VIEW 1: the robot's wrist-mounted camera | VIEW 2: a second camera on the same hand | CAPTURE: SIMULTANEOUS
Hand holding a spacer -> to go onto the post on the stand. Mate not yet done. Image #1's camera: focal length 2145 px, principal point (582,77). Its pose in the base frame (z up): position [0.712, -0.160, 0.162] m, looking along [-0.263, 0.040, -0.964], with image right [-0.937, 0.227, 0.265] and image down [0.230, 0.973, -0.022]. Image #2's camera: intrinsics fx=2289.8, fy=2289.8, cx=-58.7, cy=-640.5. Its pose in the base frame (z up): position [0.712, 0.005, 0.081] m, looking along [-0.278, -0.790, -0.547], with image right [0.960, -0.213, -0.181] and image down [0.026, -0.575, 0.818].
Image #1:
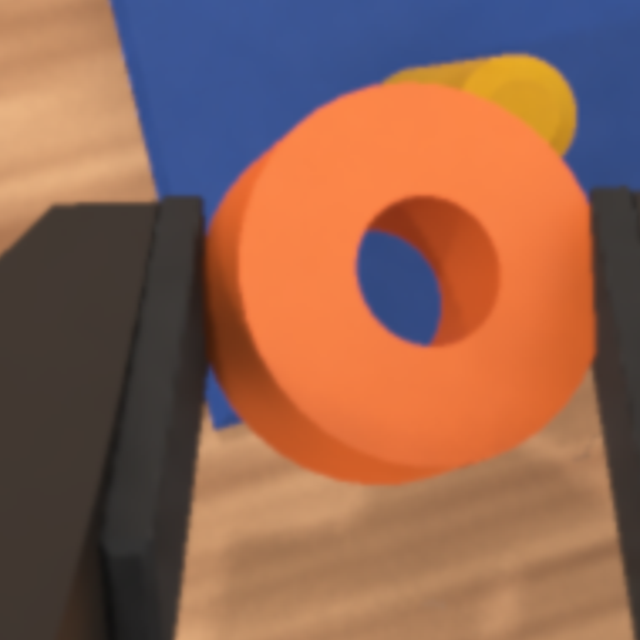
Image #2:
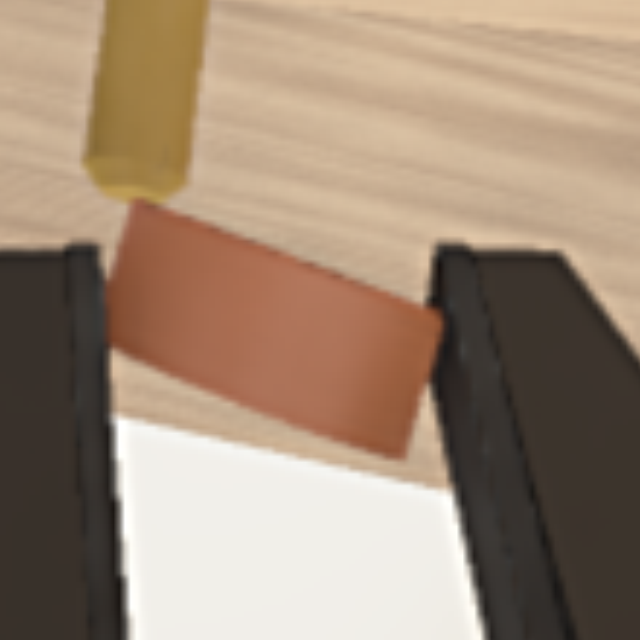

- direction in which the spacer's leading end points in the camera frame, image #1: [-0.41, 0.27, 0.87]
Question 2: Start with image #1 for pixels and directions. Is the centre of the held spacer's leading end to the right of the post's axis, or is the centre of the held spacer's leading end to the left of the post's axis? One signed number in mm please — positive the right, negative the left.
-9
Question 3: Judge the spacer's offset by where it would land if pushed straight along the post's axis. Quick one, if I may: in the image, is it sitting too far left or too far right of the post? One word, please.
left
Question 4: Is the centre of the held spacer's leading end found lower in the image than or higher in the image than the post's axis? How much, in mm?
lower, 10 mm
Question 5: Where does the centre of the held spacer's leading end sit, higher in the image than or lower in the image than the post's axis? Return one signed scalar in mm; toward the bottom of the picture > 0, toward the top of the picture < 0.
10
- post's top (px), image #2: (131,195)
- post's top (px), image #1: (522,116)
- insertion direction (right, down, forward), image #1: [-0.27, 0.02, 0.96]
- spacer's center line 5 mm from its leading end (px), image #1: (404,284)
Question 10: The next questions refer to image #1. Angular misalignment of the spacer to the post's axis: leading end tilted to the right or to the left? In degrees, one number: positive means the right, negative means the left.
-10
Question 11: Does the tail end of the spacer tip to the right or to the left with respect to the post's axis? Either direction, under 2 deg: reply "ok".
right
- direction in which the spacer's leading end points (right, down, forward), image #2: [0.34, -0.89, 0.30]
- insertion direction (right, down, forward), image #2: [0.18, -0.82, 0.55]
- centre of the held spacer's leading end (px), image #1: (373,301)
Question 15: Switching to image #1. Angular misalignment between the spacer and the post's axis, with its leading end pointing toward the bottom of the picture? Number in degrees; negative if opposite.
15
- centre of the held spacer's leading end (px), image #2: (286,253)
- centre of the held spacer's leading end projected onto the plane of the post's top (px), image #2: (293,184)
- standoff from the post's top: 4 mm
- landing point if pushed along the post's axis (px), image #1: (361,295)
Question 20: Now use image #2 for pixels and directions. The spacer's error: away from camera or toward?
Toward the camera.
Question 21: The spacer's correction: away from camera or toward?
Away from the camera.
